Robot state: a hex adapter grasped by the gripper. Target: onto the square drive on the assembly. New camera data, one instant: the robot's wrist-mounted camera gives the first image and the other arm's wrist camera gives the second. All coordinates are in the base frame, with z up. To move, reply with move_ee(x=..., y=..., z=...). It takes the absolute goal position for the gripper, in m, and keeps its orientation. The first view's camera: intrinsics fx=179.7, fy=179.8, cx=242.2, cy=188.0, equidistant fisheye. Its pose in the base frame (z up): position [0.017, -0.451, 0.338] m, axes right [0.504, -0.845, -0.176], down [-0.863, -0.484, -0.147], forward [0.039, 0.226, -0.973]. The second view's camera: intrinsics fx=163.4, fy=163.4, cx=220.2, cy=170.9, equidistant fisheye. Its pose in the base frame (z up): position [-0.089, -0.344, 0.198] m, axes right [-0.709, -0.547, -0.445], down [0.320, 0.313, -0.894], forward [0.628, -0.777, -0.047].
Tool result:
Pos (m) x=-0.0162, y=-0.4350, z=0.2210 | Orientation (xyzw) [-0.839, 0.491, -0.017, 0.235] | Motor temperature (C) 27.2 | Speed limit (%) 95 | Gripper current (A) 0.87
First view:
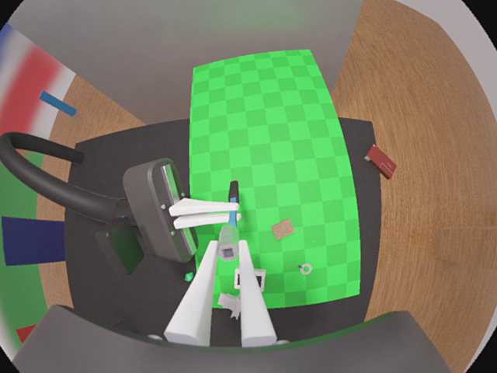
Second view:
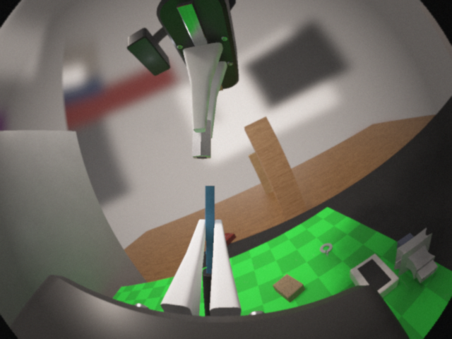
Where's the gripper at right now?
x=-0.0162, y=-0.4350, z=0.2210
